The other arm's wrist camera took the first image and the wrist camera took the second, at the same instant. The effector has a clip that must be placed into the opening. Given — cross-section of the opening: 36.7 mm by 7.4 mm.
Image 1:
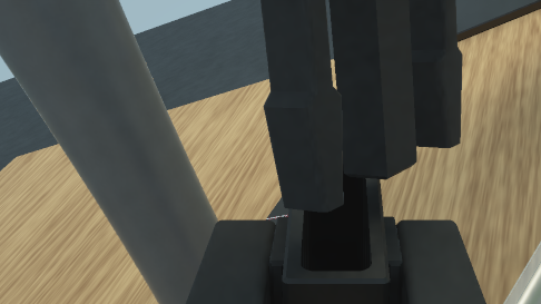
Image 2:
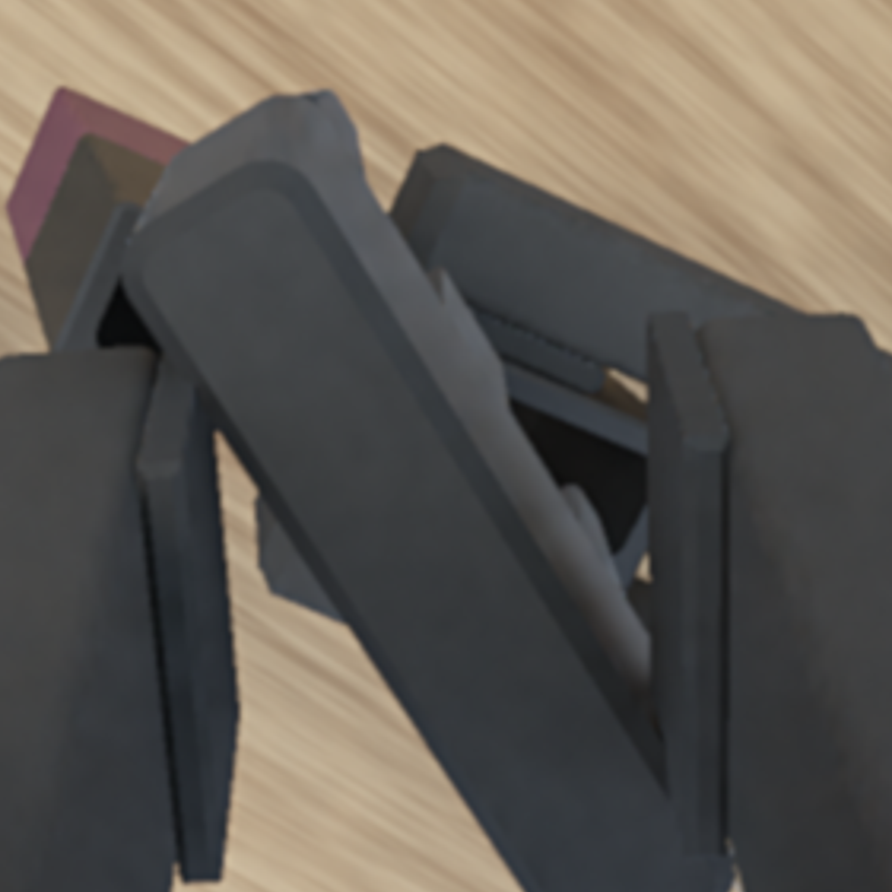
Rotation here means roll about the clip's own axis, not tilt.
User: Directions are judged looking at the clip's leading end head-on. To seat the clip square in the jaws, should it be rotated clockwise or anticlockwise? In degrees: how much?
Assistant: 28° anticlockwise

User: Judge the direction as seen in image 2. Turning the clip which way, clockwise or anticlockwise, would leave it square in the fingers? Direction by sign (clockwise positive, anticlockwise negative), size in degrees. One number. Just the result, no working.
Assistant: 28

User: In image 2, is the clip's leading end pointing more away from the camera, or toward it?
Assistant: away
